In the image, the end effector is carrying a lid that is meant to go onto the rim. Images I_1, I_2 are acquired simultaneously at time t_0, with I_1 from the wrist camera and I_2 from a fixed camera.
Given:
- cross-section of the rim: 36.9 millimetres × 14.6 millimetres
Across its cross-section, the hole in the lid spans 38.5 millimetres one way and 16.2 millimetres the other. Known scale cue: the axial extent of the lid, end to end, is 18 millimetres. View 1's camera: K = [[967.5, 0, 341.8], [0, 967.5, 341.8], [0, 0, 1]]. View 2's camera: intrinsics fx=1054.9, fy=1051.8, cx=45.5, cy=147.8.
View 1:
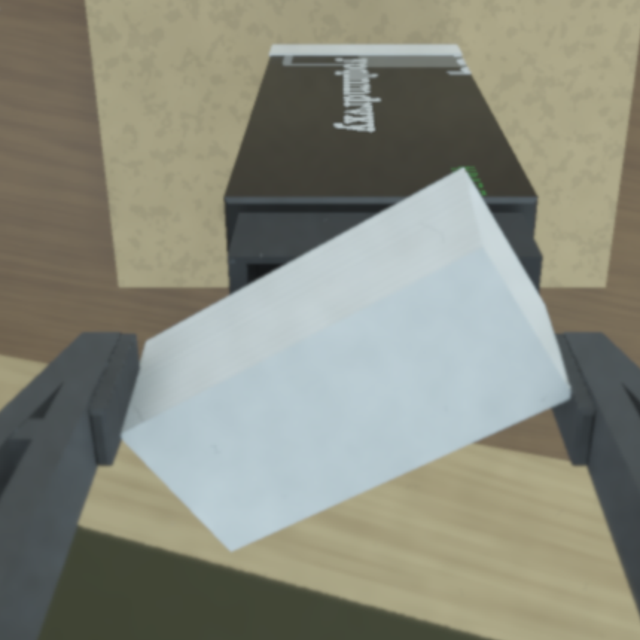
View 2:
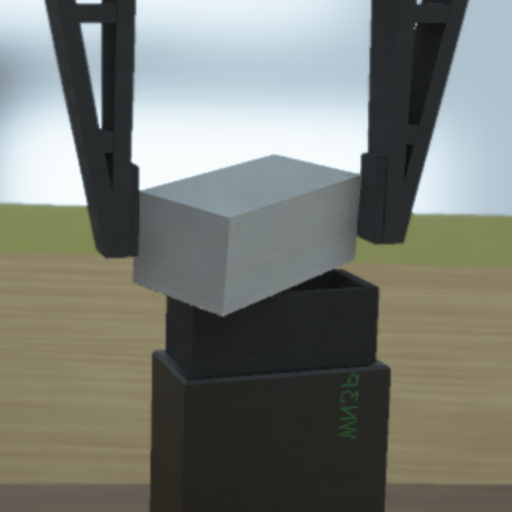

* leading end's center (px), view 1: (342, 322)
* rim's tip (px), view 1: (384, 312)
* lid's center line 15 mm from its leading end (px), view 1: (342, 400)
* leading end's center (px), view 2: (247, 271)
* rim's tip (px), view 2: (271, 282)
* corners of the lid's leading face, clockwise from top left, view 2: (132, 283), (267, 235), (354, 261), (222, 317)
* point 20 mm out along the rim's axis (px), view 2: (274, 179)
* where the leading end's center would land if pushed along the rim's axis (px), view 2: (247, 284)
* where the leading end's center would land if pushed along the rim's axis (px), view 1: (342, 313)
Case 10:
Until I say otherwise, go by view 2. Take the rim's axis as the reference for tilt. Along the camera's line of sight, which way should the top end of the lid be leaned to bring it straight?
Away from the camera
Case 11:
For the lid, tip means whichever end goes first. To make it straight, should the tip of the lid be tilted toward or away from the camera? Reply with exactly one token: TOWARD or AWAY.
TOWARD
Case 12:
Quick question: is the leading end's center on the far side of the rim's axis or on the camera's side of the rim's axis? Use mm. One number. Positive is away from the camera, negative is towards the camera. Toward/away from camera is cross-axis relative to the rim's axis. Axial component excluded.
-2
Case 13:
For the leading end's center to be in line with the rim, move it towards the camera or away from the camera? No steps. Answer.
away
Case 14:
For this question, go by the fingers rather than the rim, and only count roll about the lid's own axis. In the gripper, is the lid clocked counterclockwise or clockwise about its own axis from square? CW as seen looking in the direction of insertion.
counterclockwise
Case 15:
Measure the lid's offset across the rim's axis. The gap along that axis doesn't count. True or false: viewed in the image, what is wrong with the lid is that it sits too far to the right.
False
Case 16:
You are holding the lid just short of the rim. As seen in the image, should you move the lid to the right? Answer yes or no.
Yes
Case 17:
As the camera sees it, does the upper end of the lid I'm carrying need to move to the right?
No
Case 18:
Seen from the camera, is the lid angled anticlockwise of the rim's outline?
Yes
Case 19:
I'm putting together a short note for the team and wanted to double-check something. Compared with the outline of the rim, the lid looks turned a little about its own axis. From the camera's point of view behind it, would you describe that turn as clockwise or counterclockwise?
Counterclockwise
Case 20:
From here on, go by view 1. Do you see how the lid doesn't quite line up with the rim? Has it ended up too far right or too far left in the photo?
It's ended up too far left.
